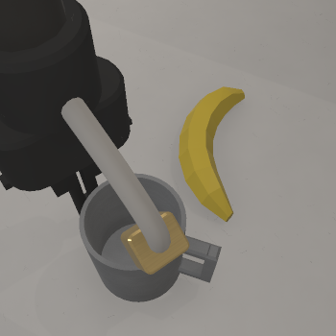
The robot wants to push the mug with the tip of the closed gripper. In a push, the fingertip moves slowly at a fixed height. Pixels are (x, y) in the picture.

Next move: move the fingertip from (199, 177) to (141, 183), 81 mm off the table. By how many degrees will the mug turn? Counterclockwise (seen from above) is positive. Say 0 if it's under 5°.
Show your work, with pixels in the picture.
In the picture, it goes mostly left.
The center of mass is at (144, 246). Projected to the push's height, it's at (141, 223).
The push's line passes above the center of mass.
Pushing left, above the center of mass, turns it counterclockwise.
Answer: 30
